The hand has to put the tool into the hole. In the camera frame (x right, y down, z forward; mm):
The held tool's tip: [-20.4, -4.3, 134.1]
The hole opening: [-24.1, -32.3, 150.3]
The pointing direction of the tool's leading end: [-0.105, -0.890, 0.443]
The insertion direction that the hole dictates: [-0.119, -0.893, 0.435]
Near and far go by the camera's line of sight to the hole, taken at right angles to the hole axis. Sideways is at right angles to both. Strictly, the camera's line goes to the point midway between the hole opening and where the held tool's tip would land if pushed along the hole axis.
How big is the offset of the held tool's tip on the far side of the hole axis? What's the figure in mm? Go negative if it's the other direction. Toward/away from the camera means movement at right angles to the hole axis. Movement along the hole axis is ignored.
-2

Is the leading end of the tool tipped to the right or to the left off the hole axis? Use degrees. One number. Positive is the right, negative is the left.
1

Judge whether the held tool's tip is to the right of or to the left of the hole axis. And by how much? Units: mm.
0 mm

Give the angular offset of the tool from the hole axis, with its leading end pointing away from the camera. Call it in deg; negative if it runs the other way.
0
